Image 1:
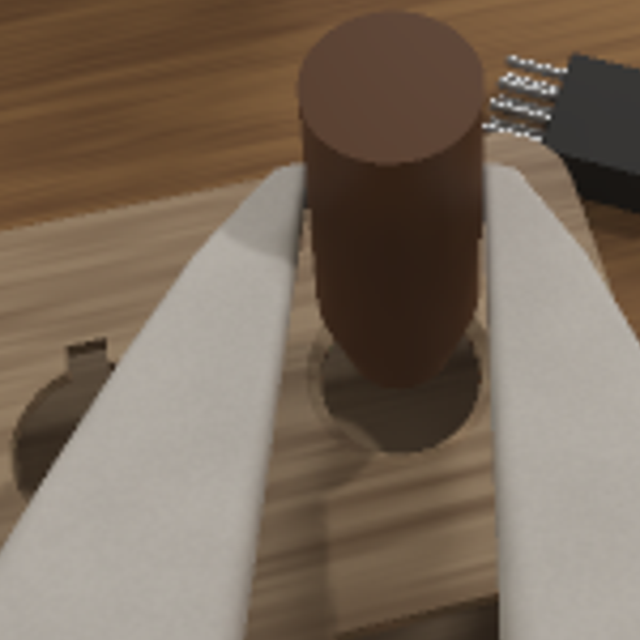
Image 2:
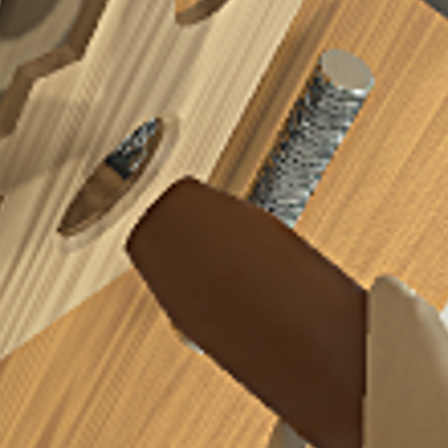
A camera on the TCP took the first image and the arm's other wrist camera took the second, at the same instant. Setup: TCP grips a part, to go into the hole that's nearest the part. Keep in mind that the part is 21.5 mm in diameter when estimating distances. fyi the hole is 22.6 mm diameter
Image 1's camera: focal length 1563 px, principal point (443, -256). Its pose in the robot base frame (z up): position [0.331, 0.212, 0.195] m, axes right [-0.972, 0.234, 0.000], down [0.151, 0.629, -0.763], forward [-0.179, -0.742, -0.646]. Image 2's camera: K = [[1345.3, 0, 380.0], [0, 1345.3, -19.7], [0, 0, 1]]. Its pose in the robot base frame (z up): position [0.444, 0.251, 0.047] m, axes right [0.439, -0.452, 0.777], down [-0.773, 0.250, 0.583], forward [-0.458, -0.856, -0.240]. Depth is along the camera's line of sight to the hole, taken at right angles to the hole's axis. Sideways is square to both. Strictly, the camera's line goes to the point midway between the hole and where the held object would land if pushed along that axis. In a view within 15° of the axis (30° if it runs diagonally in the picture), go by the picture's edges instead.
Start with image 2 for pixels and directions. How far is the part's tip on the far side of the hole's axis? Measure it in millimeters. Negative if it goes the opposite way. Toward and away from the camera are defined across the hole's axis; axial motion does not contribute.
+0.3

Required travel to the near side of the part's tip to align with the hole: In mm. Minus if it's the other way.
+0.3
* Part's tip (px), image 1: (399, 338)
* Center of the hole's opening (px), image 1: (401, 369)
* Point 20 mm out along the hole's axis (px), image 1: (398, 293)
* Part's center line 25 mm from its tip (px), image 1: (396, 235)
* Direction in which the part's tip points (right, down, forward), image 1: [0.00, 0.77, 0.64]
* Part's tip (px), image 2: (158, 214)
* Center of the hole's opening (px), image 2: (119, 183)
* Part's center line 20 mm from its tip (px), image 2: (260, 300)
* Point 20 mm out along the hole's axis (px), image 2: (219, 267)
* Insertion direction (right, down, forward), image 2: [-0.78, -0.58, 0.24]
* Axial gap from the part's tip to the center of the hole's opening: 7.7 mm
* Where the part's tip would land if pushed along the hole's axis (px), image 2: (121, 182)
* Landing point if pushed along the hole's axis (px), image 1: (400, 366)
